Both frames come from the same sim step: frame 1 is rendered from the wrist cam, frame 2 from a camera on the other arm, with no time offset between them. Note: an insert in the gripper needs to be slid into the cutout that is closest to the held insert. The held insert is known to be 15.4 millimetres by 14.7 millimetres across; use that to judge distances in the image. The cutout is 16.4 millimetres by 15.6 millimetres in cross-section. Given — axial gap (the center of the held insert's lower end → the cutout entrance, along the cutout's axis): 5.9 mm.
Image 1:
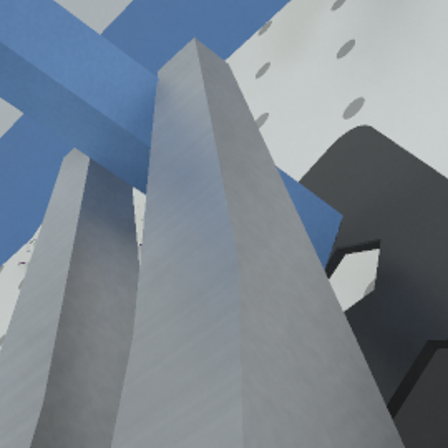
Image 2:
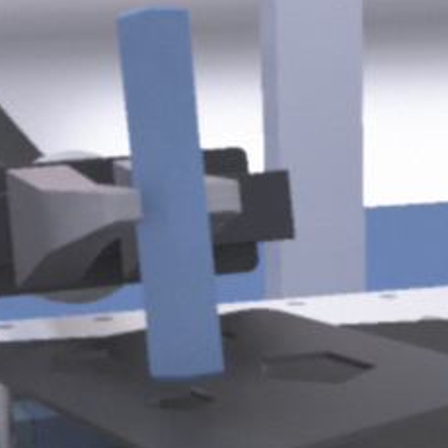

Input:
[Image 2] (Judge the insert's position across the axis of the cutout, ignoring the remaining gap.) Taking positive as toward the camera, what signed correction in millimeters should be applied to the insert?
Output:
-3.8 mm
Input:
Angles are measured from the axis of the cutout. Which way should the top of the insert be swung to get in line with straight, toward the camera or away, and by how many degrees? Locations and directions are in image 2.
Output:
Toward the camera, 10°
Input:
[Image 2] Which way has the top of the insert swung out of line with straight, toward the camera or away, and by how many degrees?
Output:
Away from the camera, 10°
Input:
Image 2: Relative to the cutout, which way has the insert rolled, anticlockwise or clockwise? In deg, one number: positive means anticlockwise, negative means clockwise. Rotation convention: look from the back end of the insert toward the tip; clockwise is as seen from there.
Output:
-21
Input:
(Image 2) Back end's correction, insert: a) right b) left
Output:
a
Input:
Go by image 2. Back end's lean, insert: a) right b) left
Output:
b
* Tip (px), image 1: [309, 246]
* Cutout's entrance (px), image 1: [342, 279]
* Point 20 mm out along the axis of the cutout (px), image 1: [253, 204]
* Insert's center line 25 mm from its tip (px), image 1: [200, 168]
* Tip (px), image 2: [188, 377]
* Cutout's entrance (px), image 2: [178, 398]
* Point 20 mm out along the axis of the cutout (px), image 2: [175, 308]
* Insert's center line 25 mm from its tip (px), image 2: [177, 259]
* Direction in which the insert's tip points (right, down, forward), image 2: [0.10, 0.99, -0.05]
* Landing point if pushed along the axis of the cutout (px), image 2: [189, 404]
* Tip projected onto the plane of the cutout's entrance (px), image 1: [334, 267]
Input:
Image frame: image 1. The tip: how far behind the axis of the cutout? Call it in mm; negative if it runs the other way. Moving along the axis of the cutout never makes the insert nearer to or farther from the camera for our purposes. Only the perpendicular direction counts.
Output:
4.4
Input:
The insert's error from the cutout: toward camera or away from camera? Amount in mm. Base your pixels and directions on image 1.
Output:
Away from camera, 4.4 mm.
